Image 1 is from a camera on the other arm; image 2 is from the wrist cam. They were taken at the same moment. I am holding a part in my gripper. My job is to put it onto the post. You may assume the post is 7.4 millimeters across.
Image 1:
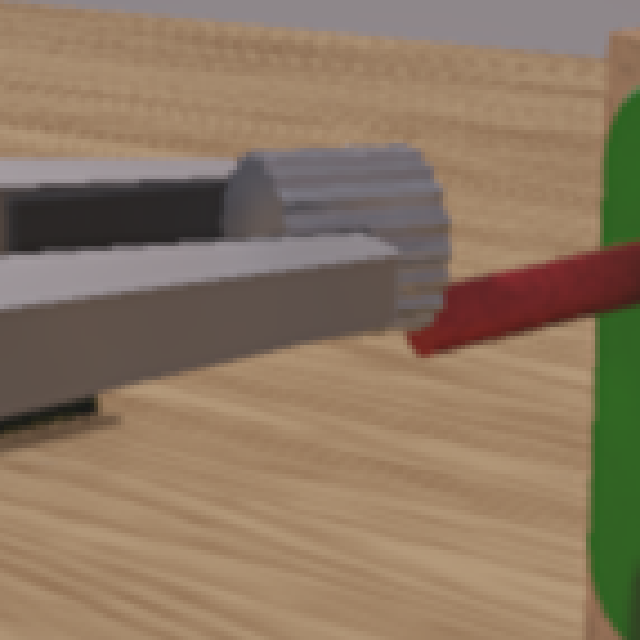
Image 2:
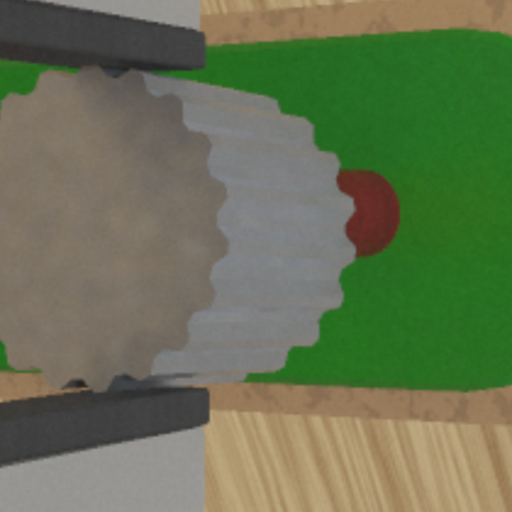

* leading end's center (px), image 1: (408, 238)
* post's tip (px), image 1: (417, 324)
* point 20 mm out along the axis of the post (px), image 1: (248, 364)
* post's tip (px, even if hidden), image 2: (112, 230)
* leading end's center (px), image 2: (223, 236)
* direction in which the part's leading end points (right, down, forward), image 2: [0.47, 0.01, 0.88]
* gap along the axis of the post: 1 mm
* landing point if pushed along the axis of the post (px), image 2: (233, 235)
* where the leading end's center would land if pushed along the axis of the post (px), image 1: (418, 236)
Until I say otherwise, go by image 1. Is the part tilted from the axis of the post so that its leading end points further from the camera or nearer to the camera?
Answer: nearer
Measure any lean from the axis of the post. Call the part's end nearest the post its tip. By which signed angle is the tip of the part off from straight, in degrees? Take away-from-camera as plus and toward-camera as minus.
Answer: -2.0°
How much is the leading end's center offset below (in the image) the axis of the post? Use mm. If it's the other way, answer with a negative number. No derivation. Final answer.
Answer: -9
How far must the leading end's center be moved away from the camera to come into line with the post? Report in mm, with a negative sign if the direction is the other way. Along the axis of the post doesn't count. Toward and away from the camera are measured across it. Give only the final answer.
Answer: 4
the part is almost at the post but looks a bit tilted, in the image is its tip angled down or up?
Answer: its tip is angled down.
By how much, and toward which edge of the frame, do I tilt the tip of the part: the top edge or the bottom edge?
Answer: 6.3° toward the top edge
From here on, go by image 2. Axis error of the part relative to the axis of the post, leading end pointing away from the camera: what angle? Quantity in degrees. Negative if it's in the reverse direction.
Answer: 5.3
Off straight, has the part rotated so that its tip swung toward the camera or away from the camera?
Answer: Away from the camera
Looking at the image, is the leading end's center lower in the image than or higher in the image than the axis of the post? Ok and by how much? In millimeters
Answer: lower, 1 mm
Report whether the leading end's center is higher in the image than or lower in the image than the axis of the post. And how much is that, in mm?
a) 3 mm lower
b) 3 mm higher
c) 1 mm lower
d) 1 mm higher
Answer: c
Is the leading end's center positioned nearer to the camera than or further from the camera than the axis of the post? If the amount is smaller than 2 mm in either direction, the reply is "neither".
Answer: nearer
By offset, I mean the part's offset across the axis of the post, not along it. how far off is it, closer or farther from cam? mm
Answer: closer, 10 mm
